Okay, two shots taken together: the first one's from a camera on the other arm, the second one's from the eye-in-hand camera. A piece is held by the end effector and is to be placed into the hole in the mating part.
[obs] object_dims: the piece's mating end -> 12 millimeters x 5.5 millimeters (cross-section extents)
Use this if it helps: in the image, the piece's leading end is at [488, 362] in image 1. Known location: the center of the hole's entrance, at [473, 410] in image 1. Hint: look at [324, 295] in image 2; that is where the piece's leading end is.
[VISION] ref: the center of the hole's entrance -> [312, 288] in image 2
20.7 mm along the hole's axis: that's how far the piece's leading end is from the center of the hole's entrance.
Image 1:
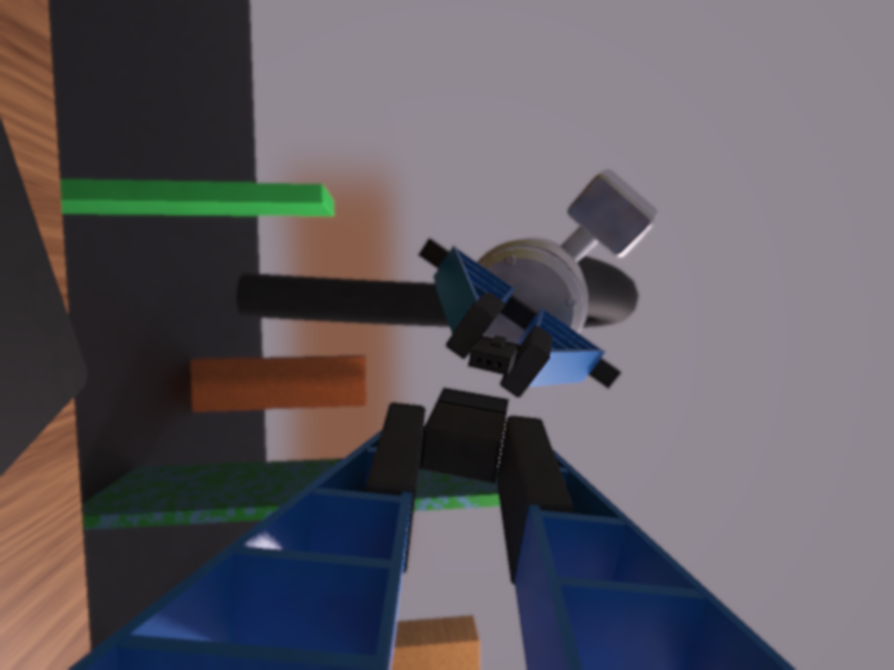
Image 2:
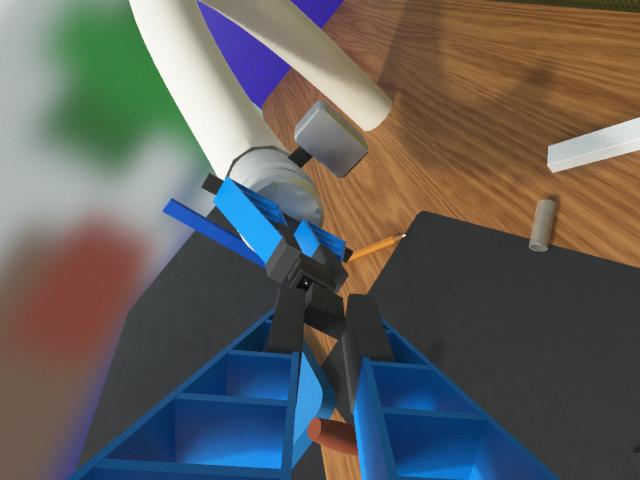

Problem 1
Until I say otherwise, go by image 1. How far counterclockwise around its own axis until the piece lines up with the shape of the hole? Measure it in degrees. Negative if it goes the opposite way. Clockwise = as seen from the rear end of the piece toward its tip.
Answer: -2
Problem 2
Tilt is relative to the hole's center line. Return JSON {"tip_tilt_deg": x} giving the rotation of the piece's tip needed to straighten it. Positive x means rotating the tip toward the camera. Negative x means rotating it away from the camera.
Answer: {"tip_tilt_deg": -4}
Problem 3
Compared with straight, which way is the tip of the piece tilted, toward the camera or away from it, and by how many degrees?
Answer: Toward the camera, 4°
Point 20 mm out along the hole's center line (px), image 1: [482, 382]
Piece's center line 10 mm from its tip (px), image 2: [324, 309]
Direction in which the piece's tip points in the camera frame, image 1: [-0.22, 0.18, -0.96]
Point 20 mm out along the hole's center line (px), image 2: [317, 310]
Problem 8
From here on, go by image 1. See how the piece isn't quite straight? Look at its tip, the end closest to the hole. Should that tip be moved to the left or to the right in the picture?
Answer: Right
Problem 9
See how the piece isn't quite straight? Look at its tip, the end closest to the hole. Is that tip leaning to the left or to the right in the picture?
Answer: Left
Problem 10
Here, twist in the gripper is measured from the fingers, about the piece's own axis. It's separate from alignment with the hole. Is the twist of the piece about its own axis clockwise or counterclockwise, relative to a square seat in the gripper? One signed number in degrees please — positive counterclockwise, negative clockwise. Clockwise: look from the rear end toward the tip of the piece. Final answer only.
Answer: -24
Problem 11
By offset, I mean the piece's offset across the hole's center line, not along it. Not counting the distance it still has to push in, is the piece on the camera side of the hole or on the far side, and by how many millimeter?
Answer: On the camera side, 6.2 mm.
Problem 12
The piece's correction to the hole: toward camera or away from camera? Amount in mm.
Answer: Away from camera, 6.2 mm.
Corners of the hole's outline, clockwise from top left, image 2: [303, 274], [329, 289], [321, 301], [295, 287]
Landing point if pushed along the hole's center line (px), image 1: [480, 389]
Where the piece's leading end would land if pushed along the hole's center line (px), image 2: [318, 274]
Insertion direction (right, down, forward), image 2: [-0.12, -0.26, 0.96]
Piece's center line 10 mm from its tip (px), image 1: [494, 354]
